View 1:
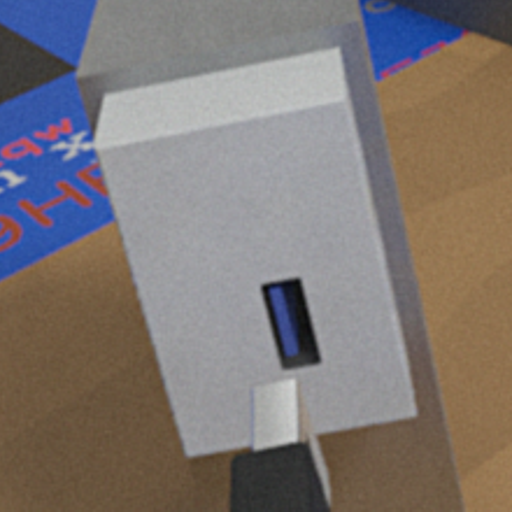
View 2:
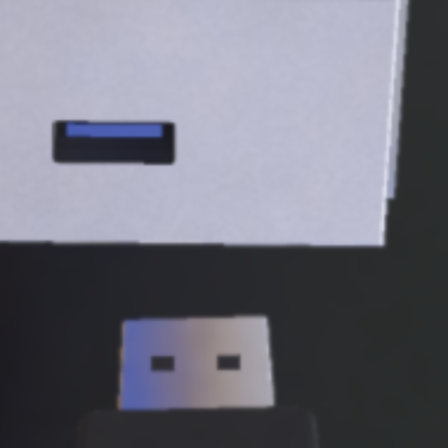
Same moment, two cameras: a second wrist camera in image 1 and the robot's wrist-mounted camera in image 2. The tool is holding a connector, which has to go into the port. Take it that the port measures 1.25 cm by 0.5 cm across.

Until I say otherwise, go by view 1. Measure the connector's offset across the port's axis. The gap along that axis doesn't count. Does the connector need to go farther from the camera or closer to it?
Farther from the camera, by 8.0 mm.
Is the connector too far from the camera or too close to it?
Too close to the camera, by 8.0 mm.
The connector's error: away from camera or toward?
Toward the camera.
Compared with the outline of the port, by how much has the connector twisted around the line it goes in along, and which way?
Anticlockwise, 3°.
